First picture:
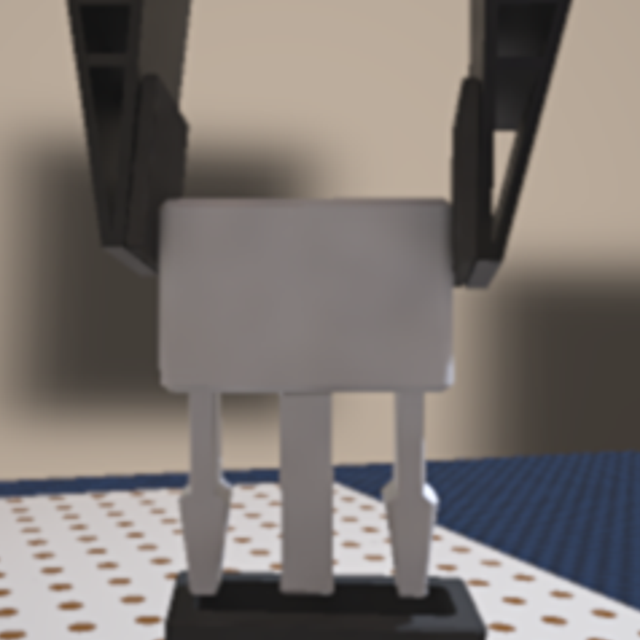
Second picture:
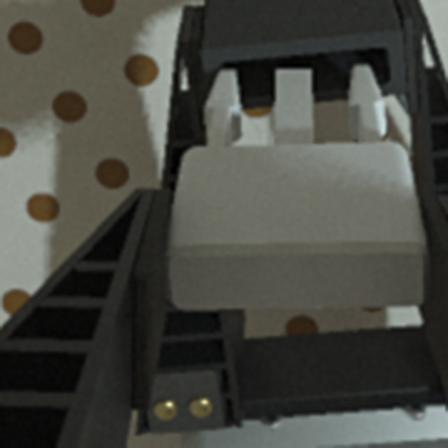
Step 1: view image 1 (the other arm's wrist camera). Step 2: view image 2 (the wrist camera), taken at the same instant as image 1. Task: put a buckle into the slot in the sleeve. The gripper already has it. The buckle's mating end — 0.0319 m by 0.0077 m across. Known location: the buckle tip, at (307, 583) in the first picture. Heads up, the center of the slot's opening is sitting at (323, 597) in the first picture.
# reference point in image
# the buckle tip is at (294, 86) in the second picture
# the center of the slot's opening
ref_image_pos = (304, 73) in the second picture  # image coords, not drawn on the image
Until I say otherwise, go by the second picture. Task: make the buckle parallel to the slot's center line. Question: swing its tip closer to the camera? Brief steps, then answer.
If it were straight, the buckle would be seen about 36° from end-on
It's seen about 32° from end-on
Its back end leans 36 - 32 = 4° closer to the camera, so its tip points farther from the camera
Answer: yes

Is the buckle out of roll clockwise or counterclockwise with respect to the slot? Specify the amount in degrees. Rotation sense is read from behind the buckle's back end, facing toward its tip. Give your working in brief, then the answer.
Across its tip, its midline runs from (220, 88) to (370, 84)
Matched to the slot, that would run from (220, 92) to (370, 80)
So it's rolled about 3° clockwise
Answer: 3° clockwise

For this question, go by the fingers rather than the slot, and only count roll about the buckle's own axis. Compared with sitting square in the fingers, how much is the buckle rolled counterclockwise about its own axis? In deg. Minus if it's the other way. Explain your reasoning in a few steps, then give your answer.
Across its tip, its midline runs from (220, 88) to (370, 84)
Square in the fingers, that would run from (219, 82) to (370, 90)
So it's rolled about 5° counterclockwise
Answer: 5

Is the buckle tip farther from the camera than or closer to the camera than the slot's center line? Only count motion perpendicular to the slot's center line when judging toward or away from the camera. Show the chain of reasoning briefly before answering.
The second picture: tip at (294, 86), slot at (304, 73)
The first picture: tip at (307, 583), slot at (323, 597)
Let g be the gap along the axis, d the offset away from the second picture's camera, and s the offset to the right in the second picture
s ≈ -2.1 mm
In the second picture it looks 2.2 mm out along the axis: 0.57 g + 0.82 d + 0.01 s = 2.2
In the first picture it looks 1.5 mm out along the axis: 0.9 g - 0.43 d + 0.02 s = 1.5
Solving: g = 2.3 mm, d = 1.1 mm
Answer: farther

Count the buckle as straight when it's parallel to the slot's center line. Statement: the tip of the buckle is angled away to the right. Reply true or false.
true

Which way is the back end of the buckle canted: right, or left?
It's canted left.

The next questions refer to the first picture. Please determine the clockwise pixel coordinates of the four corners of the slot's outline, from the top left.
(197, 578), (446, 584), (460, 617), (190, 610)

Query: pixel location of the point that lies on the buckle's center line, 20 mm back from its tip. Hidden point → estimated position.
(306, 424)

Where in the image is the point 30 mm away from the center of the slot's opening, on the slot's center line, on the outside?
(331, 364)

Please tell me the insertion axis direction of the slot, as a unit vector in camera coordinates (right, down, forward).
[-0.03, 1.00, 0.08]

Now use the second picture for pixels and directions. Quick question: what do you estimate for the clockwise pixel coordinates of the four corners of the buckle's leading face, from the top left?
(218, 70), (369, 65), (370, 102), (221, 106)

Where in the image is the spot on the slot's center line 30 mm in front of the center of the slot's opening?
(314, 185)

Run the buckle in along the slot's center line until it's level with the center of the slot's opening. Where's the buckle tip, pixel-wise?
(294, 79)

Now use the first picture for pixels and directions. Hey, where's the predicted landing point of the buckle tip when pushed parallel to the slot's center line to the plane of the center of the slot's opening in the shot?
(307, 600)

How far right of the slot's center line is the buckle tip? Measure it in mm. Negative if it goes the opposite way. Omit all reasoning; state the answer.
-2.1
